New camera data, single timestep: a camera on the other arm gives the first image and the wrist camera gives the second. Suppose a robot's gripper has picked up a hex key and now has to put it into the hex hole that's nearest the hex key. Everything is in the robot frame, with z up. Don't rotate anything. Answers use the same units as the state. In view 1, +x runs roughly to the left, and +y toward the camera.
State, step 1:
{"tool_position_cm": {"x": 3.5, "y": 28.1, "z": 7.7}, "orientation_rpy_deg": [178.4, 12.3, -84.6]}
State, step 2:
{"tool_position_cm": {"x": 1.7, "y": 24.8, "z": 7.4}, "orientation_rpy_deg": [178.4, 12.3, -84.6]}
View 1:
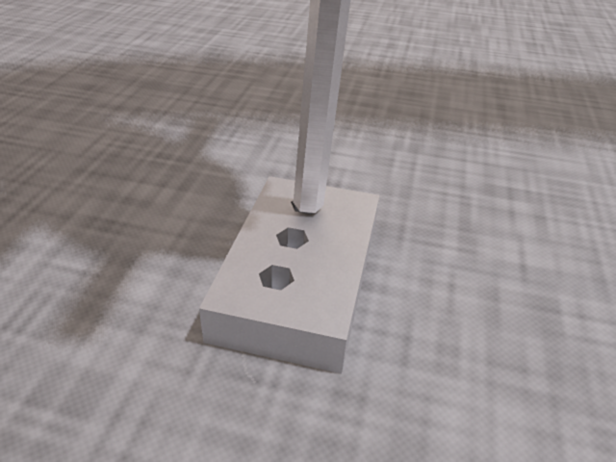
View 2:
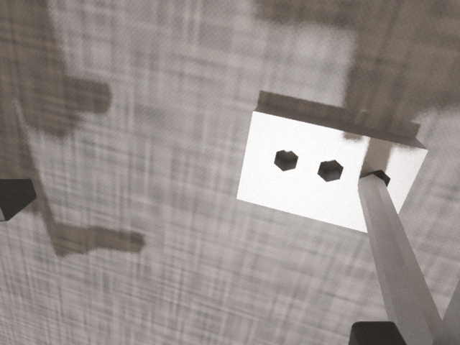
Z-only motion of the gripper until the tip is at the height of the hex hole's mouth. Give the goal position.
{"x": 1.7, "y": 24.8, "z": 7.3}
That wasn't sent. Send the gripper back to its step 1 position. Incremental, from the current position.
{"x": 1.8, "y": 3.3, "z": 0.3}
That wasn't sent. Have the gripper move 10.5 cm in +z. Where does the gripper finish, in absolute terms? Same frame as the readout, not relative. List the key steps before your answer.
Now at {"x": 1.7, "y": 24.8, "z": 7.4}
Move by {"x": 0.0, "y": 0.0, "z": 10.5}
x: 1.7 + 0.0 = 1.7
y: 24.8 + 0.0 = 24.8
z: 7.4 + 10.5 = 17.9
Answer: {"x": 1.7, "y": 24.8, "z": 17.9}
